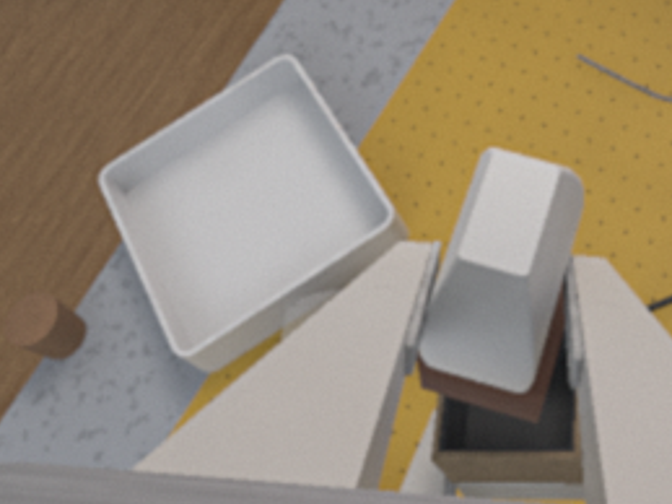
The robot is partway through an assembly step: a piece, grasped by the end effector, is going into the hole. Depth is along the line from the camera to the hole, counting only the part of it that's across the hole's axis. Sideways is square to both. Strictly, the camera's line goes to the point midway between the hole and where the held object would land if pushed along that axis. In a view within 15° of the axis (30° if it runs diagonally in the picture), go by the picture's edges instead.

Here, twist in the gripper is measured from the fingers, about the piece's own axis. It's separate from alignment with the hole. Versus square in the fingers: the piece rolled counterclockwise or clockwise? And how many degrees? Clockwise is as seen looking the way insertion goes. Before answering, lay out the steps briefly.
Across its leading end, its midline runs from (442, 336) to (549, 368)
Square in the fingers, that would run from (440, 347) to (551, 356)
So it's rolled about 12° clockwise
So: Clockwise, 12 degrees

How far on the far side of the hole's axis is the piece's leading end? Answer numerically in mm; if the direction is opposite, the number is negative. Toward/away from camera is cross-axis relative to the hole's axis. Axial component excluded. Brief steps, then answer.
Leading end at (496, 352), hole at (509, 386)
Gap along the axis ≈ 11.9 mm
Pushed straight in, it lands at (509, 376)
Its miss has a component of 8.4 px away from the camera
Scale that way ≈ 4.61 px/mm
Offset = 8.4 / 4.61 = 1.8 mm
So: 1.8

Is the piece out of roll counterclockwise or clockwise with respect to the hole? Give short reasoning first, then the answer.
Across its leading end, its midline runs from (442, 336) to (549, 368)
Matched to the hole, that would run from (440, 348) to (551, 356)
So it's rolled about 13° clockwise
So: Clockwise

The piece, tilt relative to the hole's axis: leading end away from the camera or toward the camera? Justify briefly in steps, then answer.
Leading end at (496, 352)
50 mm back along its center line: (507, 233)
If it were straight, that would be at (416, 206)
The difference has a component of 60.1 px toward the camera
At about 5.87 px/mm, that's 60.1 / 5.87 = 10.2 mm
Its tail end leans asin(10.2 / 50) = 12° that way, so its leading end points away from the camera
So: Away
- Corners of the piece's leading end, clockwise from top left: (459, 287), (564, 317), (534, 420), (424, 388)
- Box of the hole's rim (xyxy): [442, 327, 573, 447]
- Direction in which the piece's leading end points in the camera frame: [-0.05, 0.41, 0.91]
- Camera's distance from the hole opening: 18.2 cm
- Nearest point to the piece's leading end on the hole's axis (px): (495, 362)
